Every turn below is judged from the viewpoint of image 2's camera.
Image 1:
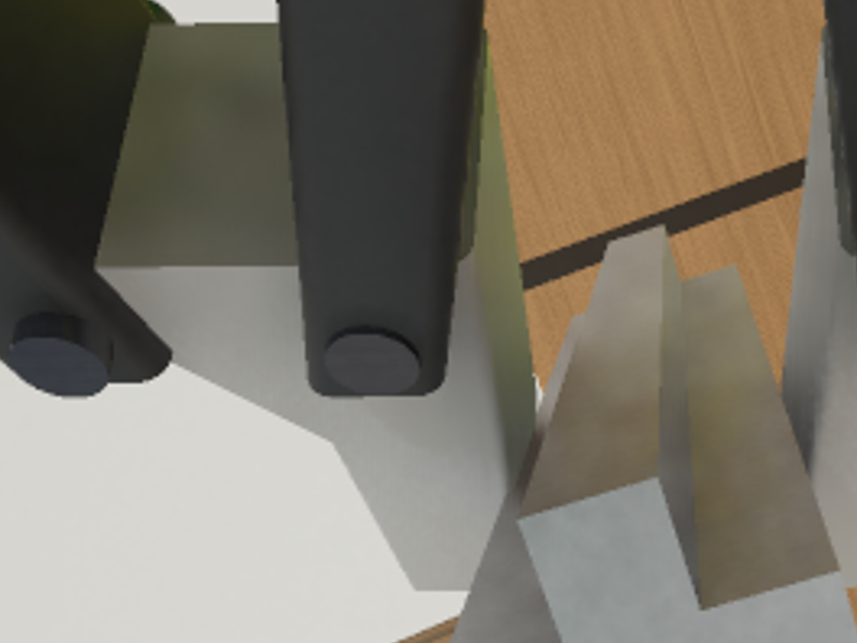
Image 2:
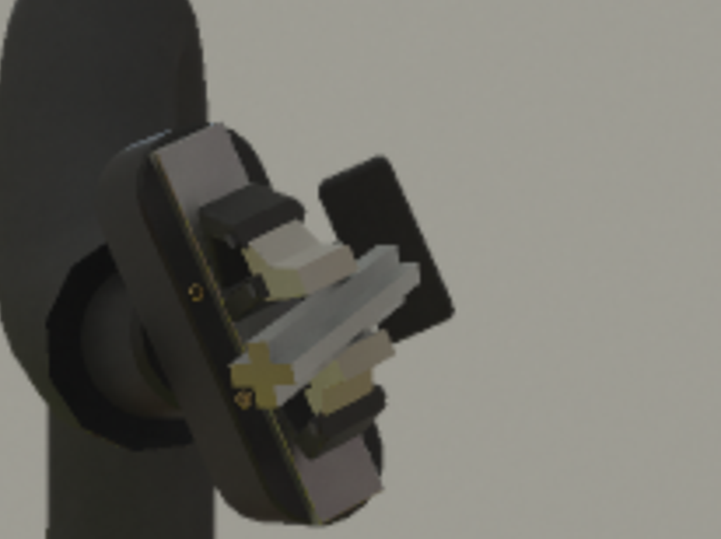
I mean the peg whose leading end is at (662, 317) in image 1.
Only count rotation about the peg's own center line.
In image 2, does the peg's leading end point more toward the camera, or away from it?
Toward
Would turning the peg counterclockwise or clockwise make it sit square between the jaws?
Counterclockwise
